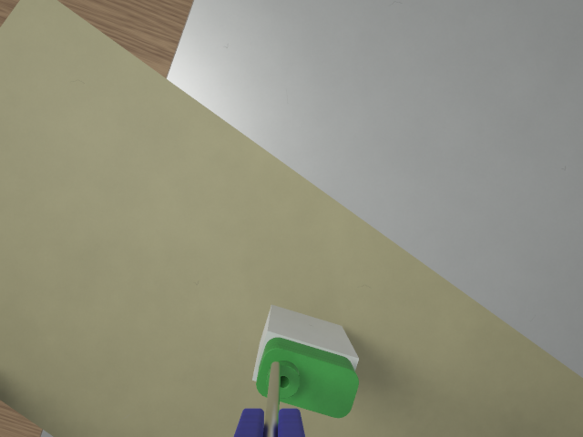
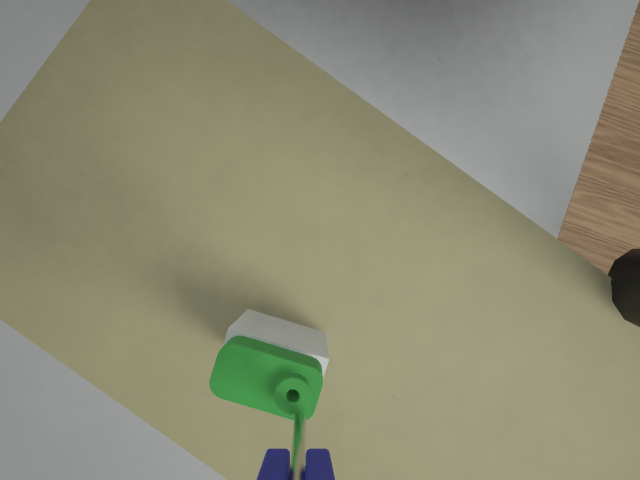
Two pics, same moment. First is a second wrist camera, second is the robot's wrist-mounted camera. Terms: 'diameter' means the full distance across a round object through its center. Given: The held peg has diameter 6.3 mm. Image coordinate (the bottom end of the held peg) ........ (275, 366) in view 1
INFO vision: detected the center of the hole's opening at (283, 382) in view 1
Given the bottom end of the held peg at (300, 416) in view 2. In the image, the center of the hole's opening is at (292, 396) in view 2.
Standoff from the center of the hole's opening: 1 mm
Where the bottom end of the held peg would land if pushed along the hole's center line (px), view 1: (276, 364)
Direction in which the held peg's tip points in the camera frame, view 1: [0.00, -0.08, 1.00]

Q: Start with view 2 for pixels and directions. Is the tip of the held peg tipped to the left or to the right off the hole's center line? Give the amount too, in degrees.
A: 0°
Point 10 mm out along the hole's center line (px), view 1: (283, 391)

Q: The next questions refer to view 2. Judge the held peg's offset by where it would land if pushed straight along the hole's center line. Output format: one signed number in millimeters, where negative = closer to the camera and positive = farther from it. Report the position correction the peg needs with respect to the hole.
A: -10

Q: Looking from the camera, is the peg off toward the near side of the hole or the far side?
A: Far side
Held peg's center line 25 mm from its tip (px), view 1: (273, 392)
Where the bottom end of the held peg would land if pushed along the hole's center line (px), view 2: (300, 415)
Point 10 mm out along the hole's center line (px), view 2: (291, 404)

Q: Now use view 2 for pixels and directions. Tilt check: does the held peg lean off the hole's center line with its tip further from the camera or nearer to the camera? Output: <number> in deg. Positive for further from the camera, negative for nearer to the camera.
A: 4

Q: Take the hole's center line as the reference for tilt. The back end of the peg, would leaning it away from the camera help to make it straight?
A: Yes
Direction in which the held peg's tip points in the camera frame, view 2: [-0.03, 0.07, 1.00]
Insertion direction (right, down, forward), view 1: [-0.02, -0.01, 1.00]
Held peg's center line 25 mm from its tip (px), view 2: (299, 440)
